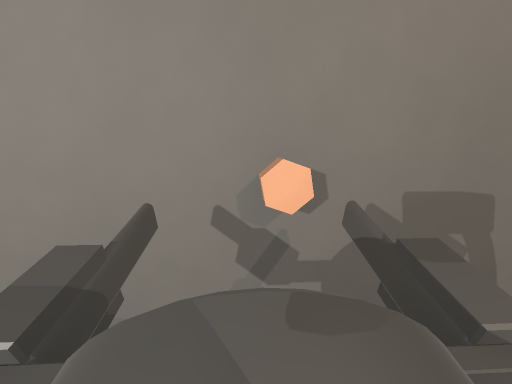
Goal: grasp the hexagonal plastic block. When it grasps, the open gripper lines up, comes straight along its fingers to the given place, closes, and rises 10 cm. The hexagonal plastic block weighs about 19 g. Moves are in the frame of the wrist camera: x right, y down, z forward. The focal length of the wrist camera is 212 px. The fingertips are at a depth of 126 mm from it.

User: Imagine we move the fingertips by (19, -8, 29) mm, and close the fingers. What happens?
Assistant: It's held firmly, and lifts cleanly.
